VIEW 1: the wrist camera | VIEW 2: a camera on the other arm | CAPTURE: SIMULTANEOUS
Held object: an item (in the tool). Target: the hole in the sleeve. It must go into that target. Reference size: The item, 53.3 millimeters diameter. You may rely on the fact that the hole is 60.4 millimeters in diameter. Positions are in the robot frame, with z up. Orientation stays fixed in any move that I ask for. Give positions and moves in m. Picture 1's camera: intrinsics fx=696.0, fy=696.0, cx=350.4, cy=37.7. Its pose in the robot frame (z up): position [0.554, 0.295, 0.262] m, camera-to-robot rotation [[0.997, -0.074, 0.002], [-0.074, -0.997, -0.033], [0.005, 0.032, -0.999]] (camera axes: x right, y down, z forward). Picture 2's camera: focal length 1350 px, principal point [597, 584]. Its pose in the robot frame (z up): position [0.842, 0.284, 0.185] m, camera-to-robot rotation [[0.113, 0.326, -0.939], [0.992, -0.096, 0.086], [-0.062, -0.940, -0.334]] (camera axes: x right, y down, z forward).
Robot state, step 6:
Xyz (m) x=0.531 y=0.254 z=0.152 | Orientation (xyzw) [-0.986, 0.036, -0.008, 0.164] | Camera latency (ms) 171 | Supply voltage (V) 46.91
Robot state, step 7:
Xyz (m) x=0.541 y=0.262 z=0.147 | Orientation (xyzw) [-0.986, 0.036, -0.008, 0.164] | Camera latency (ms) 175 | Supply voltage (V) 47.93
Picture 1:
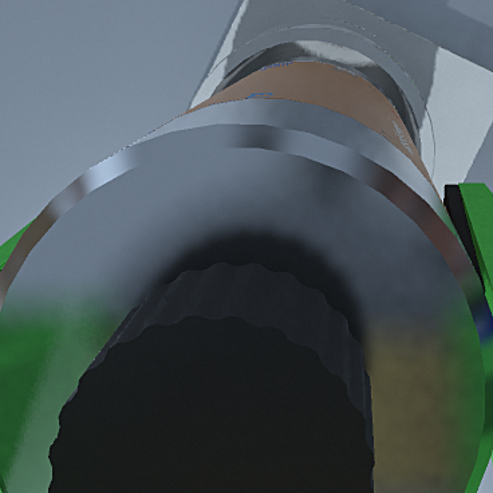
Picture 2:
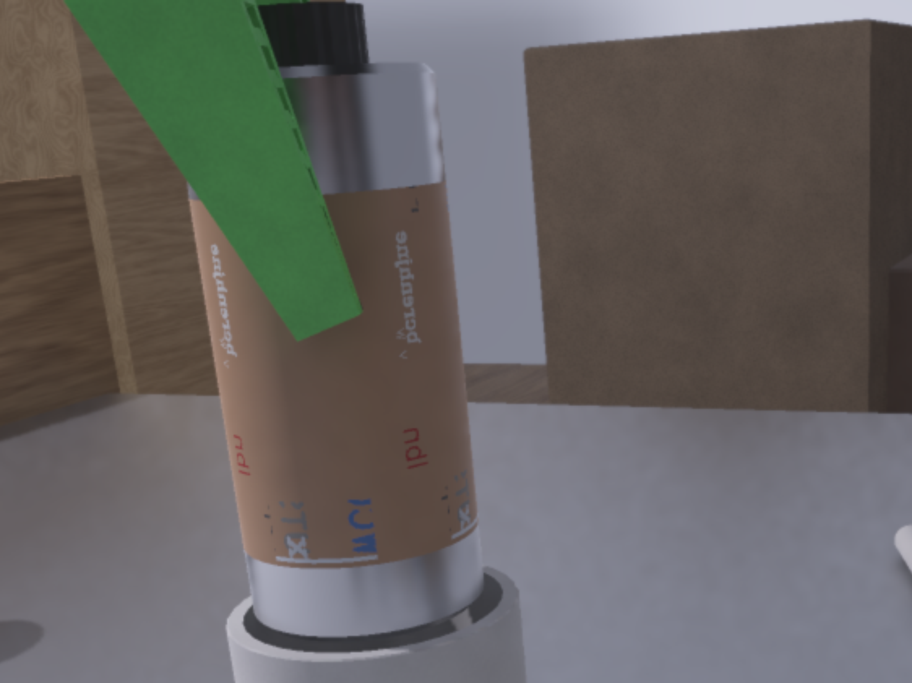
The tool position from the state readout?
x=0.541 y=0.262 z=0.147
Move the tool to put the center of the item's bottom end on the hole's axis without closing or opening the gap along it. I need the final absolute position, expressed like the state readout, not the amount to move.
x=0.541 y=0.263 z=0.147
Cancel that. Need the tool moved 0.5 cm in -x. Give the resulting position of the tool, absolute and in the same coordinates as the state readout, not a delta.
x=0.536 y=0.262 z=0.147
